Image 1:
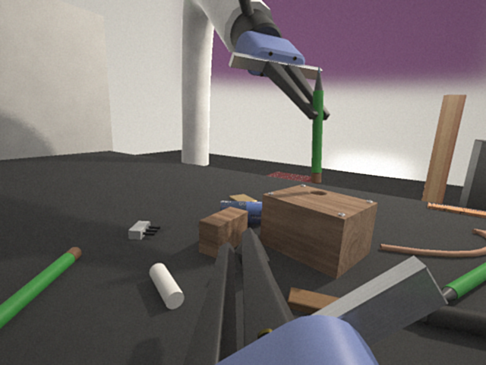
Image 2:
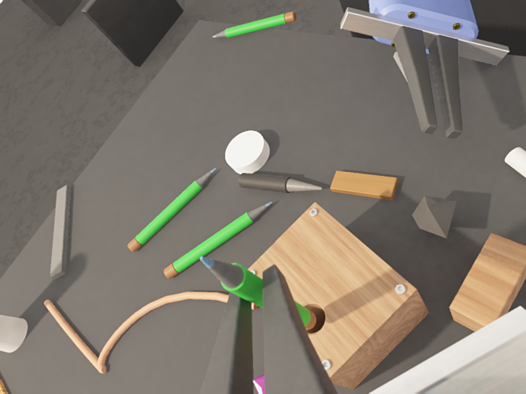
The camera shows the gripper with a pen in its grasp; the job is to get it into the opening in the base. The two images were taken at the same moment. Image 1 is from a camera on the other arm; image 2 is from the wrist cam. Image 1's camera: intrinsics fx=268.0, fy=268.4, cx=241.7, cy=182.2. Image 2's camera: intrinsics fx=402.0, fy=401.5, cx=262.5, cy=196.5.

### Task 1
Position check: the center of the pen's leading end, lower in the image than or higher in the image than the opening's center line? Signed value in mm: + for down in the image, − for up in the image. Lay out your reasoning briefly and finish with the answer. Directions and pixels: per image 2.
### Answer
Leading end at [307, 320], opening at [310, 317]
Gap along the axis ≈ 9.5 mm
Pushed straight in, it lands at [313, 324]
Its miss has a component of 6.6 px down in the image
Scale that way ≈ 1.83 px/mm
Offset = 6.6 / 1.83 = 3.6 mm
Answer: 3.6

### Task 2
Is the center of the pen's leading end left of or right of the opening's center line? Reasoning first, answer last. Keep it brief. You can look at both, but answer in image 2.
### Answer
Leading end at [307, 320], opening at [310, 317]
Gap along the axis ≈ 9.5 mm
Pushed straight in, it lands at [313, 324]
Its miss has a component of 2.6 px right
Scale that way ≈ 1.71 px/mm
Offset = 2.6 / 1.71 = 1.5 mm
Answer: Right

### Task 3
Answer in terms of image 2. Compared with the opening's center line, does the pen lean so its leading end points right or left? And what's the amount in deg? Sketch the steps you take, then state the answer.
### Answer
Leading end at [307, 320]
50 mm back along its center line: [273, 300]
If it were straight, that would be at [266, 295]
The difference has a component of 6.6 px right
At about 2.09 px/mm, that's 6.6 / 2.09 = 3.2 mm
Its rear end leans asin(3.2 / 50) = 4° that way, so its leading end points left
Answer: Left, 4 degrees

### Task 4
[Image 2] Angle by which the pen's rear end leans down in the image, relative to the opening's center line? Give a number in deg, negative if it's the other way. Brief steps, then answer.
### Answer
Leading end at [307, 320]
50 mm back along its center line: [273, 300]
If it were straight, that would be at [266, 295]
The difference has a component of 6.1 px down in the image
At about 2.27 px/mm, that's 6.1 / 2.27 = 2.7 mm
Its rear end leans asin(2.7 / 50) = 3° that way, so its leading end points up in the image
Answer: 3
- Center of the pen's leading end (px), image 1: [316, 182]
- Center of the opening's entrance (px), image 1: [317, 192]
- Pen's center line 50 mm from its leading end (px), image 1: [317, 132]
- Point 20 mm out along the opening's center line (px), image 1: [319, 173]
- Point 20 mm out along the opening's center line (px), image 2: [297, 309]
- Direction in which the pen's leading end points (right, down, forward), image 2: [0.39, 0.43, 0.82]
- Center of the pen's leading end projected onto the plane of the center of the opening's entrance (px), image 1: [315, 191]
